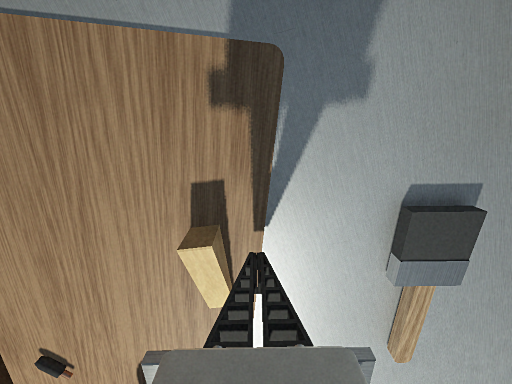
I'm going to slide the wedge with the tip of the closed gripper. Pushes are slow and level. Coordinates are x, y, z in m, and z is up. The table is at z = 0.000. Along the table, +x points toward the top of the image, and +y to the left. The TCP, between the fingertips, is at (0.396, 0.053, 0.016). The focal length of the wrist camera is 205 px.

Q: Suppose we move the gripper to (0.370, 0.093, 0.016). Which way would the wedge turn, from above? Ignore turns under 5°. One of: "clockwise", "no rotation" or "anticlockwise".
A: clockwise

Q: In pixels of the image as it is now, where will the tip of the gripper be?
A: (210, 282)
